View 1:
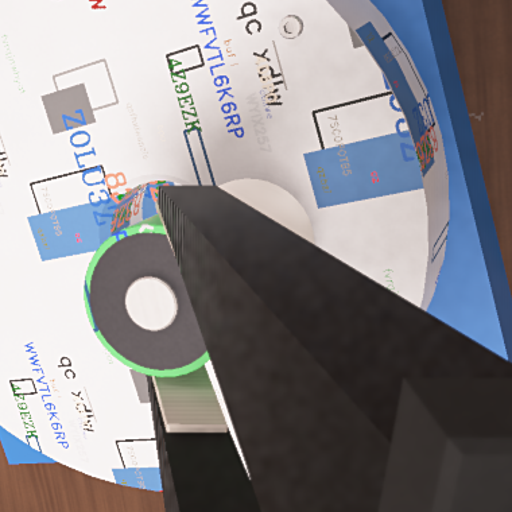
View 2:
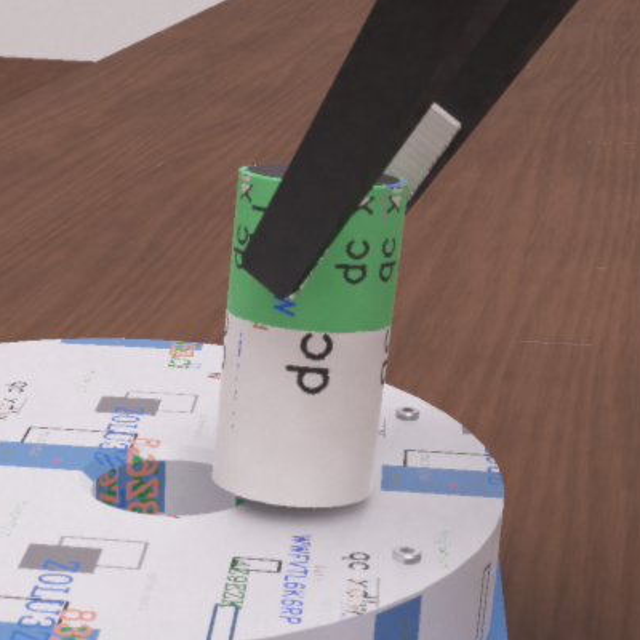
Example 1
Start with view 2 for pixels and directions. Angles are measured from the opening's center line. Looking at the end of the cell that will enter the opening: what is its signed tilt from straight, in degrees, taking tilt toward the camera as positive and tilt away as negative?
6°

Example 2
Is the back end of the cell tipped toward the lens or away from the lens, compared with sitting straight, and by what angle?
Away from the lens, 6°

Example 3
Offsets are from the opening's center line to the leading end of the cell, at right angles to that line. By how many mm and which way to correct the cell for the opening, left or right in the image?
20 mm left

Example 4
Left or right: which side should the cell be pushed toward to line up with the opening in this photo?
left

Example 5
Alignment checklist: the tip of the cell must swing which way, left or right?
right

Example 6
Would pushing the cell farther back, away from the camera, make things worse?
No

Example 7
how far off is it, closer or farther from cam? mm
closer, 5 mm
